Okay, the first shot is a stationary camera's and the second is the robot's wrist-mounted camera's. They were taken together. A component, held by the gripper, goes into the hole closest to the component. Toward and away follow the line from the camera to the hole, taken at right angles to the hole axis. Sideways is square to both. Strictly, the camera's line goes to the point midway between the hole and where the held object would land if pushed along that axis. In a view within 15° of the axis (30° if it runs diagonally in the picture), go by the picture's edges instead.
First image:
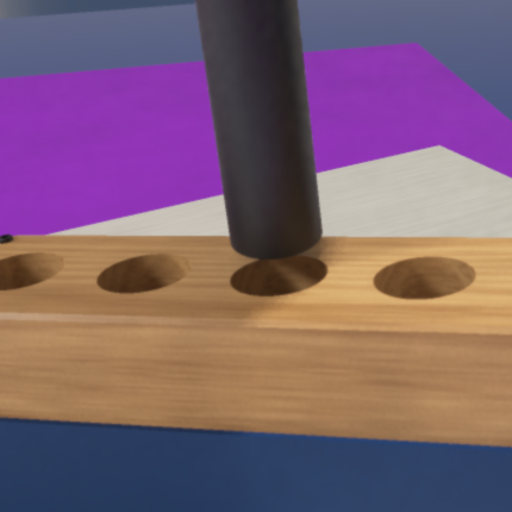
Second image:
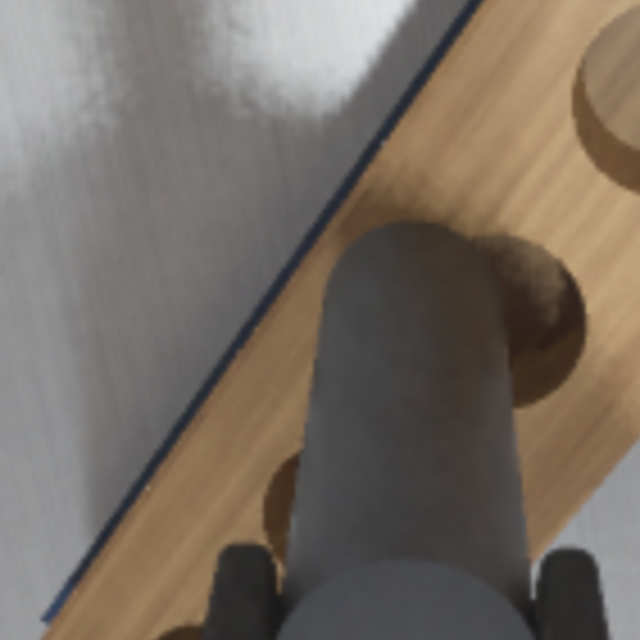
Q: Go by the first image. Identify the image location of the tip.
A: [276, 235]

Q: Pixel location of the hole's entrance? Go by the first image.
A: [279, 274]

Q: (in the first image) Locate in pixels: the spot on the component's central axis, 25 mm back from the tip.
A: [264, 145]

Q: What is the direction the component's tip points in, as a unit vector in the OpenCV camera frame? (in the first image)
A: [0.10, 0.91, 0.40]

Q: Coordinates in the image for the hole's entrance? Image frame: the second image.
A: [496, 324]

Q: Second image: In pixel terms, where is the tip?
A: [412, 309]

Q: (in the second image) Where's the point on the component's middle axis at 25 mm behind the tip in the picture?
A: [411, 377]

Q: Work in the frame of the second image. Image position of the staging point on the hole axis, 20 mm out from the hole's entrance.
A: [481, 372]

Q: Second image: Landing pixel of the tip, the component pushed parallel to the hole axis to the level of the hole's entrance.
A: [418, 296]

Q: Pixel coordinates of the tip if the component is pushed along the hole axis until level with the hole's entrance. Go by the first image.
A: [279, 257]

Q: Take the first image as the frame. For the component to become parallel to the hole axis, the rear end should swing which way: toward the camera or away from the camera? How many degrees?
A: Away, 7.6 deg

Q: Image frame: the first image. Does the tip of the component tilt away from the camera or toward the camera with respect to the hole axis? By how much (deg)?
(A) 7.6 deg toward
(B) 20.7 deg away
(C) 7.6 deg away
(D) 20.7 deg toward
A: C

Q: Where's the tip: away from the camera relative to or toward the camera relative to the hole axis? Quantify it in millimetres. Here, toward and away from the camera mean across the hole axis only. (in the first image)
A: Away, 10.9 mm

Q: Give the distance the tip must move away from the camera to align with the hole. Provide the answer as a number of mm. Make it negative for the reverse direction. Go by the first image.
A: -10.9
